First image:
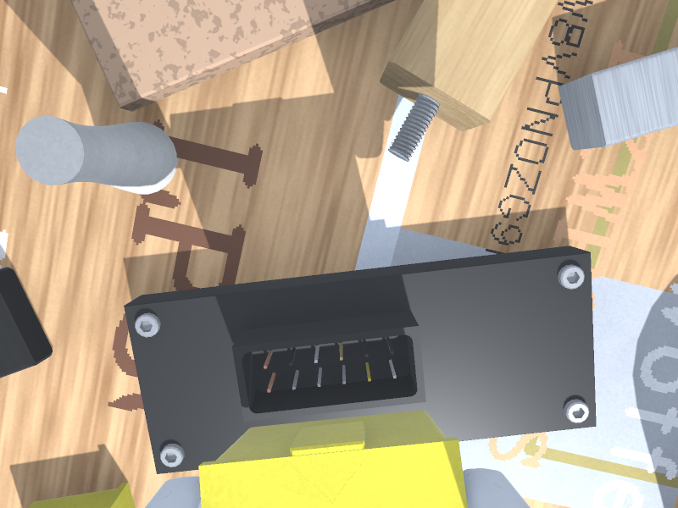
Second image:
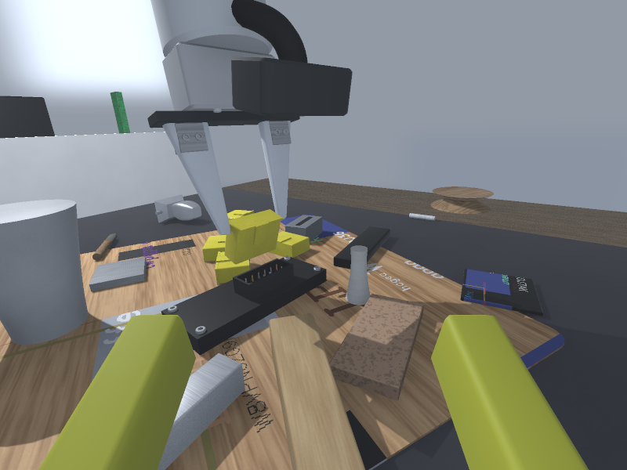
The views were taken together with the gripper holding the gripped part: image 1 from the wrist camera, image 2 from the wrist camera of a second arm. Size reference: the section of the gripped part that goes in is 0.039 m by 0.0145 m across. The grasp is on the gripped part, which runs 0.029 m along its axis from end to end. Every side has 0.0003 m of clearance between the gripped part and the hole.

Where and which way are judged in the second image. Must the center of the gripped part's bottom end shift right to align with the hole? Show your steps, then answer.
Leading end at (251, 251), hole at (264, 270)
Gap along the axis ≈ 12.4 mm
Pushed straight in, it lands at (252, 266)
Its miss has a component of 10.9 px left
Scale that way ≈ 1.33 px/mm
Offset = 10.9 / 1.33 = 8.2 mm
Answer: Yes
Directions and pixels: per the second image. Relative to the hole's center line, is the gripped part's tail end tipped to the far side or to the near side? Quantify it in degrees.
Near side, 14 degrees
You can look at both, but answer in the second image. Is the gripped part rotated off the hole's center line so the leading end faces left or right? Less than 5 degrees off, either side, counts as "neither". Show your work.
Leading end at (251, 251)
20 mm back along its center line: (254, 229)
If it were straight, that would be at (248, 226)
The difference has a component of 5.2 px right
At about 1.38 px/mm, that's 5.2 / 1.38 = 3.8 mm
Its tail end leans asin(3.8 / 20) = 11° that way, so its leading end points left
Answer: Left
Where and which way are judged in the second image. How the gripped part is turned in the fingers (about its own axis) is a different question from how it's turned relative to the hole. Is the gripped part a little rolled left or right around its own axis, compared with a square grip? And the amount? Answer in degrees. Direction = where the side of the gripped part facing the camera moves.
Right, 4 degrees
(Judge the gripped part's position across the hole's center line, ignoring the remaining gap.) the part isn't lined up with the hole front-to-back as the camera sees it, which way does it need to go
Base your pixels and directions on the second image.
forward, toward the camera
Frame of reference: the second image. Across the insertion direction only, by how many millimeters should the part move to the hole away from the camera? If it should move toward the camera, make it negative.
-9.5 mm
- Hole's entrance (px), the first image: (330, 374)
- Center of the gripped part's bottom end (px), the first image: (340, 453)
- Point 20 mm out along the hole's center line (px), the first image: (328, 417)
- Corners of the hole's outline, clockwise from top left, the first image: (240, 353), (412, 334), (418, 395), (250, 414)
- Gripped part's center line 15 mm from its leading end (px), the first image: (336, 476)
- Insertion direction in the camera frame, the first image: [0.00, -0.16, 0.99]
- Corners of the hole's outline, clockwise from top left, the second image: (236, 277), (276, 259), (289, 264), (249, 283)
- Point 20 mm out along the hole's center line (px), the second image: (261, 245)
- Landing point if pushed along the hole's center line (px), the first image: (340, 423)
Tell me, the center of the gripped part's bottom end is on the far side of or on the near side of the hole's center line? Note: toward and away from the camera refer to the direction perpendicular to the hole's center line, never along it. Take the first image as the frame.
Far side
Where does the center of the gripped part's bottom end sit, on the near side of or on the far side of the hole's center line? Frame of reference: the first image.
Far side
